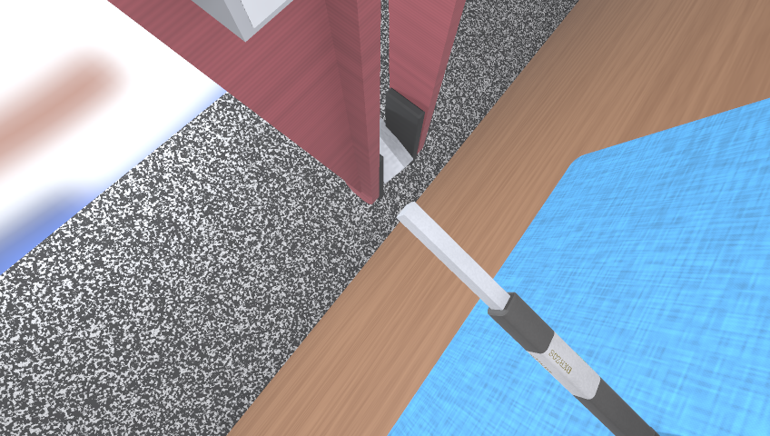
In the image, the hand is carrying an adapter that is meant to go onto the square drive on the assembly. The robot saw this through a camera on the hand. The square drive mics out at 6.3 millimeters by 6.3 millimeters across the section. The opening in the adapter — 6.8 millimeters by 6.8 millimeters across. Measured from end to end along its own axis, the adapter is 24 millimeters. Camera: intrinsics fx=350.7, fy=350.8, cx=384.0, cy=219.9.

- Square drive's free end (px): [405, 209]
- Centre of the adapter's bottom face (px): [395, 174]
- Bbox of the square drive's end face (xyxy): [395, 200, 414, 218]
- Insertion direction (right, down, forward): [0.71, 0.68, 0.19]
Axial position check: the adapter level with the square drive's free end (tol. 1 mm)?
No
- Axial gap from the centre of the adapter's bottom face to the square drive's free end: 12.3 mm
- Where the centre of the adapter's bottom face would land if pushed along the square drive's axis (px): [424, 203]
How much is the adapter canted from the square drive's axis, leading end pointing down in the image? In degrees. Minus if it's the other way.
7
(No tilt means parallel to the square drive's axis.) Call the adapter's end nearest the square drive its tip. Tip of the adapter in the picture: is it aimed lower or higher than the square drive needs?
lower
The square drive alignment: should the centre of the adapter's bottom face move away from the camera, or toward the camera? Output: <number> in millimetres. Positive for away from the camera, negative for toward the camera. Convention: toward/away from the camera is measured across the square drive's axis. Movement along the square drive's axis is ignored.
13.5
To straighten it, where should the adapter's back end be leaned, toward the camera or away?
It should be leaned toward the camera.
